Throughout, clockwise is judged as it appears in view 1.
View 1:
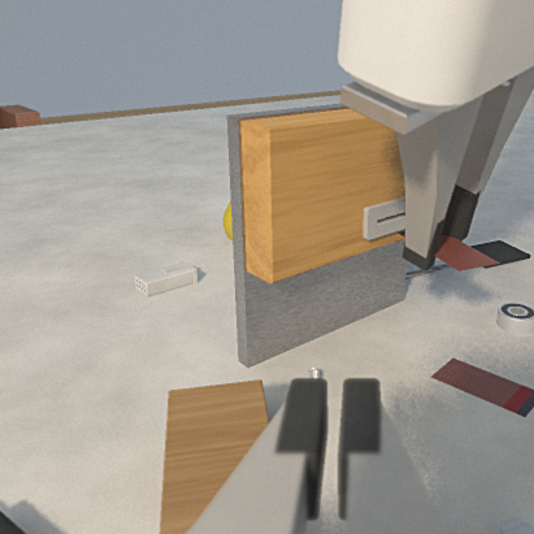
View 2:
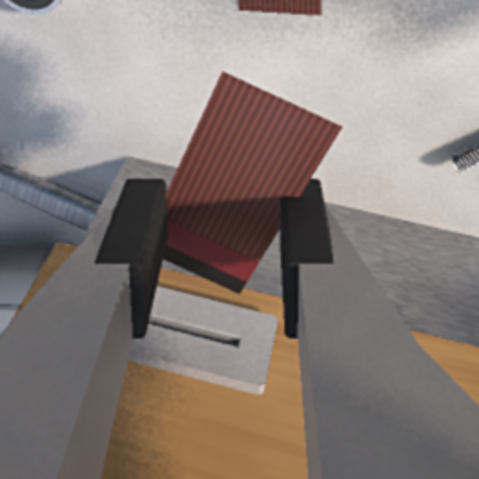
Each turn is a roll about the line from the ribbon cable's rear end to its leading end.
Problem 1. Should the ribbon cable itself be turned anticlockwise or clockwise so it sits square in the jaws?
Anticlockwise
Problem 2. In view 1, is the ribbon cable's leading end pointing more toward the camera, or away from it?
Away
